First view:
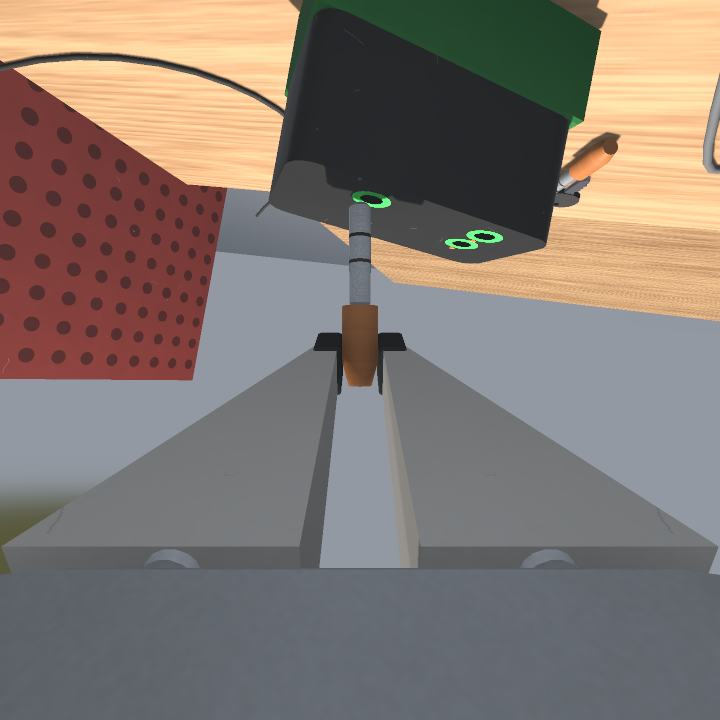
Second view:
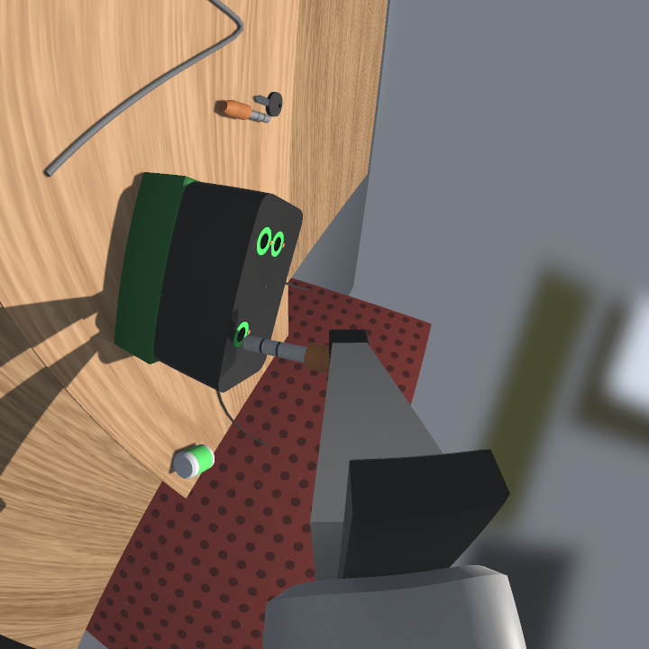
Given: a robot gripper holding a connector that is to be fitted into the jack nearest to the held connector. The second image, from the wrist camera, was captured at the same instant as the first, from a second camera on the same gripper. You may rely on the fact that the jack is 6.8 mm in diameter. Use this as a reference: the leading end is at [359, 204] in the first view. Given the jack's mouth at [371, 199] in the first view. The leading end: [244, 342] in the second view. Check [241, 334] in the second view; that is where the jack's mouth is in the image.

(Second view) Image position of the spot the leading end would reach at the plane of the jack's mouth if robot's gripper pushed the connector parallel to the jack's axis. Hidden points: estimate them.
[241, 340]
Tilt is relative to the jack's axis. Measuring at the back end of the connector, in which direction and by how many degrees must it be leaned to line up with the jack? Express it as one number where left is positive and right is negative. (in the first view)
+11°
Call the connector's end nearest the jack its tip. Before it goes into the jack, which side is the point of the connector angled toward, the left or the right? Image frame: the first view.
It's angled toward the left.
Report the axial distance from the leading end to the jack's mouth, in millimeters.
2.0 mm
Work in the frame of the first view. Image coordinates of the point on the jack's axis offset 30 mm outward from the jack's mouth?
[352, 299]
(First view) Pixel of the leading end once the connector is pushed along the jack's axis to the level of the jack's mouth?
[361, 197]
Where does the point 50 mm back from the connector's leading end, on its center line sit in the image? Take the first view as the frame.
[359, 373]
